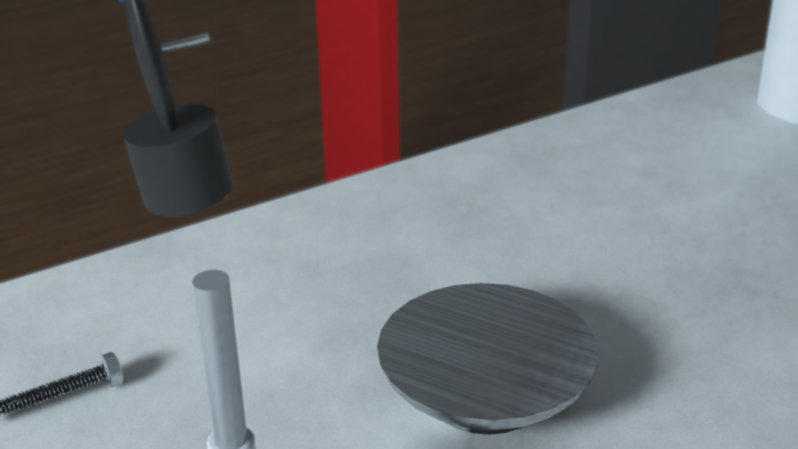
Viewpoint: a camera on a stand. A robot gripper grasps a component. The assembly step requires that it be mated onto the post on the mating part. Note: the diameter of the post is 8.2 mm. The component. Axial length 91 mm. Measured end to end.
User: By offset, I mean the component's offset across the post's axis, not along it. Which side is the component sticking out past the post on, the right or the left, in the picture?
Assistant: left

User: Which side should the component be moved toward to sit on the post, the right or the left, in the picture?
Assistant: right

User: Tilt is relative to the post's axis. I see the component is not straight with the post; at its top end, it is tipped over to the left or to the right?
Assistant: It is tipped to the left.

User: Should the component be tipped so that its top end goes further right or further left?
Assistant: right

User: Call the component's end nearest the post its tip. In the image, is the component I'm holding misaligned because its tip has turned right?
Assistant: Yes

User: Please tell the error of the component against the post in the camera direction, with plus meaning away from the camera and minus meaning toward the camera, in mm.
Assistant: -0.9 mm

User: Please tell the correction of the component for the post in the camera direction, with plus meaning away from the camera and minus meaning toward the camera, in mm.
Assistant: +0.9 mm

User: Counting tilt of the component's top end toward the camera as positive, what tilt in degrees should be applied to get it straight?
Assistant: 2.4°
